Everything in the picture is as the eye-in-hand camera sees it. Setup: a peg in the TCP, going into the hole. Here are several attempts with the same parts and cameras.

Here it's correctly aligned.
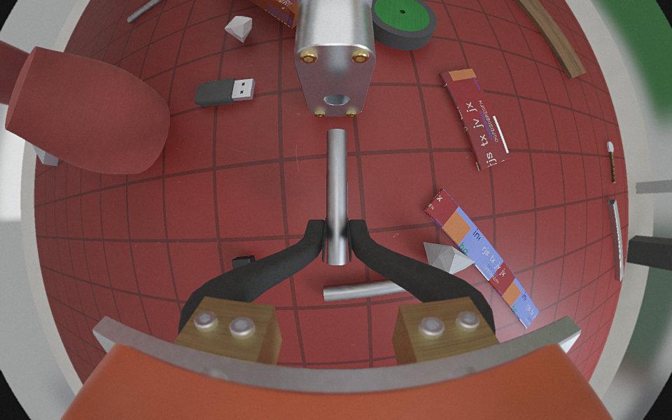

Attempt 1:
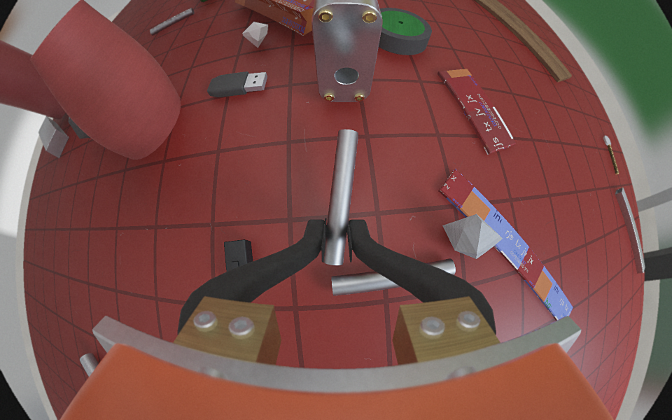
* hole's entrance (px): [346, 76]

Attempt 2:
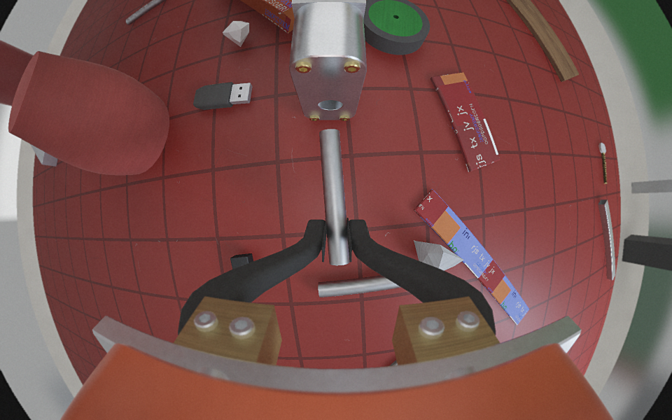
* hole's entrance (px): [330, 105]
